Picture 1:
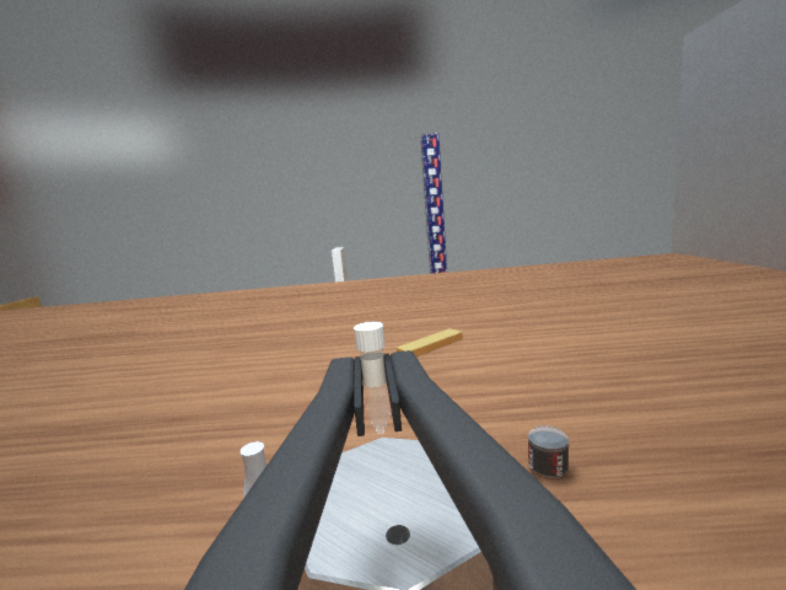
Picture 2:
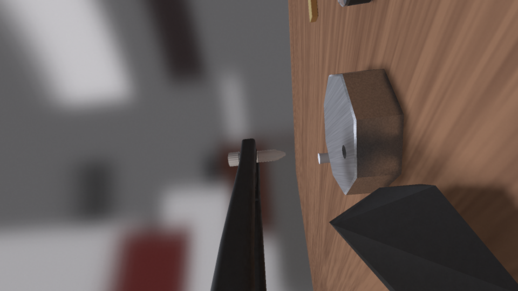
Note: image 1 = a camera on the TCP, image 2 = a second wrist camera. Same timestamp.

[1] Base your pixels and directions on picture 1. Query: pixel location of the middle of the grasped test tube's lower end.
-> (380, 432)
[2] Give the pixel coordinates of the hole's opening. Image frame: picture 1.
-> (397, 534)
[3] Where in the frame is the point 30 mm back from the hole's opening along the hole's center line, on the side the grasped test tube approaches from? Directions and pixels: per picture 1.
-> (390, 463)
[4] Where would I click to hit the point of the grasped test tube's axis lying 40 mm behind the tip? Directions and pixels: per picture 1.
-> (368, 328)
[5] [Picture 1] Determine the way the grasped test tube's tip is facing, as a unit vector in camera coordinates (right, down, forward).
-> [0.10, 0.97, 0.20]
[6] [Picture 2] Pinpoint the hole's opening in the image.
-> (344, 151)
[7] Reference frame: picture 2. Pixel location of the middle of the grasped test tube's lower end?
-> (285, 154)
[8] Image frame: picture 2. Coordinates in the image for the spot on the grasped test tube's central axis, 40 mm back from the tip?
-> (230, 159)
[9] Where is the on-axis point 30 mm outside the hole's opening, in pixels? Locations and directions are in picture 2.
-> (299, 156)
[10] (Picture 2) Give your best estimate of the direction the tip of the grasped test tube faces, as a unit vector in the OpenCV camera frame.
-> [0.99, -0.10, -0.11]
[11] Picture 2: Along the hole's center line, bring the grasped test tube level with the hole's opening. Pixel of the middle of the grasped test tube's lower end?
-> (341, 148)
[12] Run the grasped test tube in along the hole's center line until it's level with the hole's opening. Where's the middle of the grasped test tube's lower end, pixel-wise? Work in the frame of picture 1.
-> (390, 523)
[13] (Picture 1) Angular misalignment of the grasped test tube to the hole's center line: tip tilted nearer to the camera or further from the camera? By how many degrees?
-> nearer, 1°
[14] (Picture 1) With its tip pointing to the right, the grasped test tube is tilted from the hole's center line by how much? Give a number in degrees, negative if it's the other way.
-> 1
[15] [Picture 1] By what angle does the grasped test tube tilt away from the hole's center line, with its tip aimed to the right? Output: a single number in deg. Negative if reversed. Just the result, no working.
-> 1
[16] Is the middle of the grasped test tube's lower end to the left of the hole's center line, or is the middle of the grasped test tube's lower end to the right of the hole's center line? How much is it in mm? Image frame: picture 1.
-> left, 2 mm
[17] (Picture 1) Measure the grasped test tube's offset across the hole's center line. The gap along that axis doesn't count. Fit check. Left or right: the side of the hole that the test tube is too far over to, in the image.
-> Left
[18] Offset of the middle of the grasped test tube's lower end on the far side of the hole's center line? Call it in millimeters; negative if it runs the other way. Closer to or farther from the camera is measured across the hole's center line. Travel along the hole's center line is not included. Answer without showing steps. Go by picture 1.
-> 6
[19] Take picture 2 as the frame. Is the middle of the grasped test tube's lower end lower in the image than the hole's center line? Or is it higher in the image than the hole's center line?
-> higher
